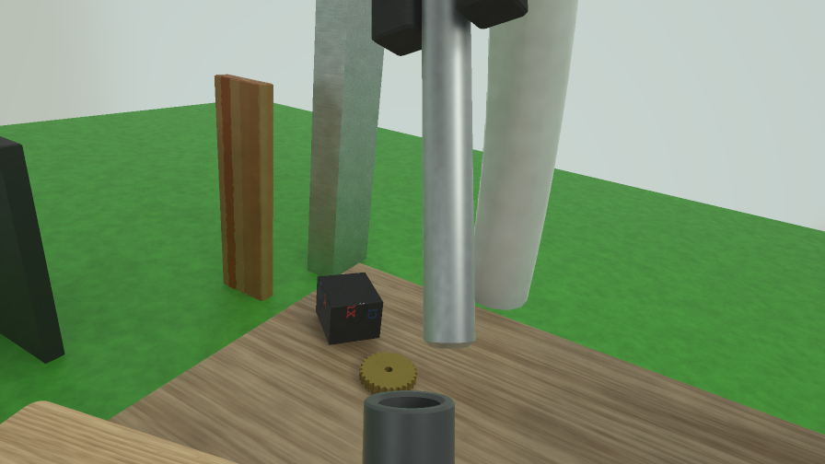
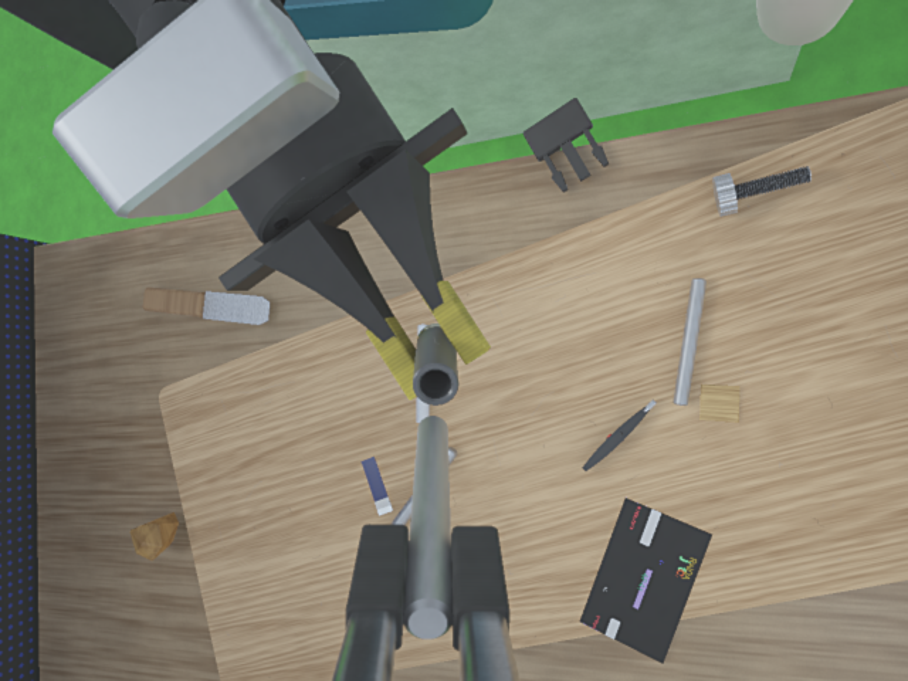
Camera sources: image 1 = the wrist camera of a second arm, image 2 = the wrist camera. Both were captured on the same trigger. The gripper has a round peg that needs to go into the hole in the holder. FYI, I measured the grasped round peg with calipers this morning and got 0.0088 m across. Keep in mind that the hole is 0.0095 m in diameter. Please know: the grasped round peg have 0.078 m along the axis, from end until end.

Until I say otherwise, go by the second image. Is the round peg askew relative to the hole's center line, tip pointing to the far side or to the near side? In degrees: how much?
Far side, 2°

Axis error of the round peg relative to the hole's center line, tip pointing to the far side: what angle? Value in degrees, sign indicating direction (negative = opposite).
2

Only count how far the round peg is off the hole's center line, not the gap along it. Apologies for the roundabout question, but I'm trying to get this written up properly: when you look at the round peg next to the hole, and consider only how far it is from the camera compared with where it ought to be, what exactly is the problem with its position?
It's too far from the camera

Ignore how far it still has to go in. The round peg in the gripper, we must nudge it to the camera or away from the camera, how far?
To the camera, 11 mm.

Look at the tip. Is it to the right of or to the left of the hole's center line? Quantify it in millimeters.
Left, 1 mm

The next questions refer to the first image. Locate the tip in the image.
[449, 345]

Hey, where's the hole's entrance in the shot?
[409, 399]

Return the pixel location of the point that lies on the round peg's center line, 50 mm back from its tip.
[446, 59]

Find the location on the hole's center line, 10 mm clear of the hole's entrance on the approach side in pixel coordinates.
[410, 332]

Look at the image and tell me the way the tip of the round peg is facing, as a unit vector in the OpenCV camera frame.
[0.00, 1.00, -0.08]

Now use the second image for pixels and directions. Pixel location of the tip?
[432, 428]

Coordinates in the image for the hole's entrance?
[435, 385]

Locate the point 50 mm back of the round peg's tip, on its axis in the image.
[430, 528]

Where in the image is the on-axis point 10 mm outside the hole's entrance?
[435, 399]

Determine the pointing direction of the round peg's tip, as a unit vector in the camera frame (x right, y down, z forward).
[-0.02, -0.30, 0.95]

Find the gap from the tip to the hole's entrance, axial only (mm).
7 mm

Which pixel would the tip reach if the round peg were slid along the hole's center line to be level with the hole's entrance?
[433, 417]

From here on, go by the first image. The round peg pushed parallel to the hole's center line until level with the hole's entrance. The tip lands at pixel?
[449, 388]

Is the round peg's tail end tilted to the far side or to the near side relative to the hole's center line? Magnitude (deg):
Near side, 1°

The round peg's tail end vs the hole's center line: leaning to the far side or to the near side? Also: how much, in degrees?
Near side, 1°
